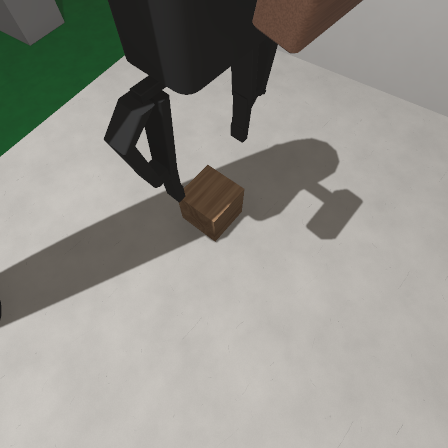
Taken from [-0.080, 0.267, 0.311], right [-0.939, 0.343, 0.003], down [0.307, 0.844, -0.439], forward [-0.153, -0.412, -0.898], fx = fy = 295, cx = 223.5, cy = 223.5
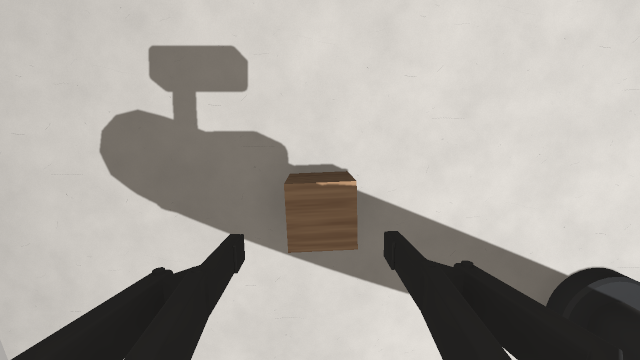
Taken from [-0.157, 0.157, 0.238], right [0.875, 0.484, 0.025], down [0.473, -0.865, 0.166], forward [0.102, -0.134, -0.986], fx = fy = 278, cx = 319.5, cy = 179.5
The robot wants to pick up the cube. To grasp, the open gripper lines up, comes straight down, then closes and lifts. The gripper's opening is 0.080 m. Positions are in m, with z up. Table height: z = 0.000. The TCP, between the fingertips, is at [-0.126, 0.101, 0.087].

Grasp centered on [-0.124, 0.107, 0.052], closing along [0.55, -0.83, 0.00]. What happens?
The fingers miss it, and close on air.
